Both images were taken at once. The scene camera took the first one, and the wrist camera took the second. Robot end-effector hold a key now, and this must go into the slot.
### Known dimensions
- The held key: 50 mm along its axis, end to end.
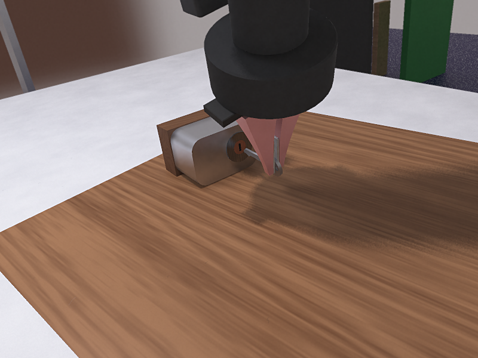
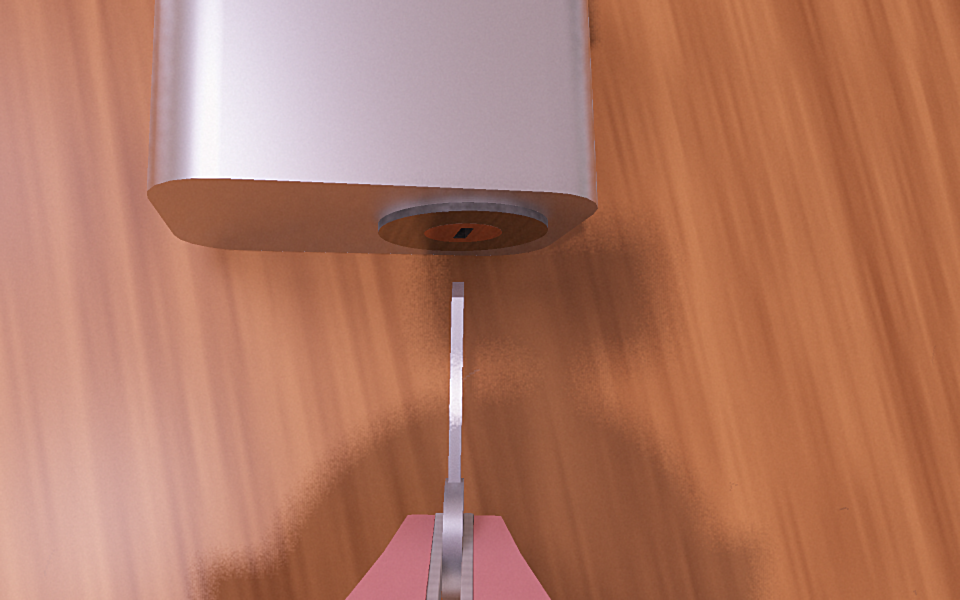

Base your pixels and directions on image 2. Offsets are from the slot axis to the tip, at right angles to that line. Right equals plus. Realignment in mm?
1.0 mm

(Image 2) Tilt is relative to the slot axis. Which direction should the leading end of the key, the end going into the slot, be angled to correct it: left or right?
left

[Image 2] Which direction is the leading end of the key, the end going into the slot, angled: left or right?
right

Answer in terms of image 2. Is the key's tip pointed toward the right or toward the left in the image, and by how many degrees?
Toward the right, 2°
